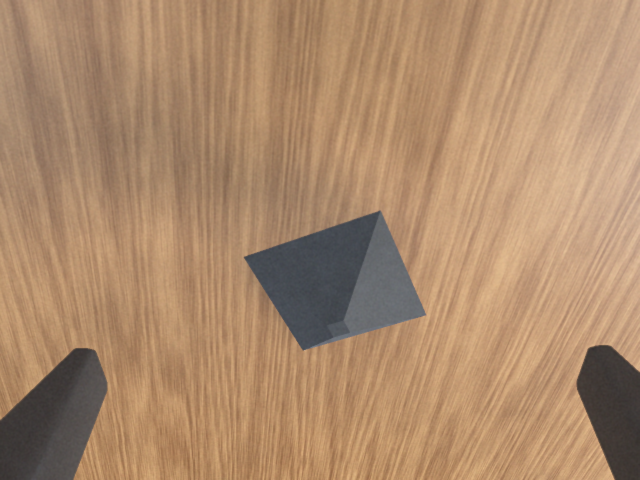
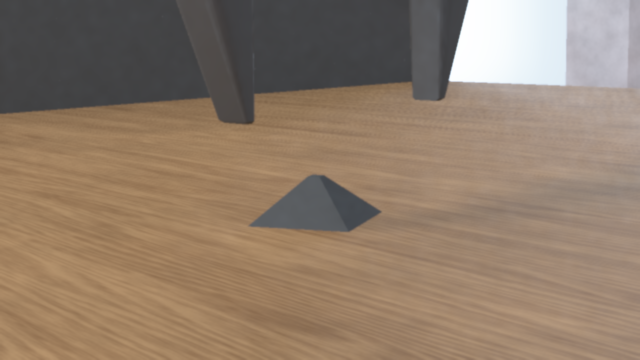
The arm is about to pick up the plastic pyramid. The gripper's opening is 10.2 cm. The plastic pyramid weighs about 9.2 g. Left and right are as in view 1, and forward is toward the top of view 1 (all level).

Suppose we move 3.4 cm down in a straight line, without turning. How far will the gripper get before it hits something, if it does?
All the way
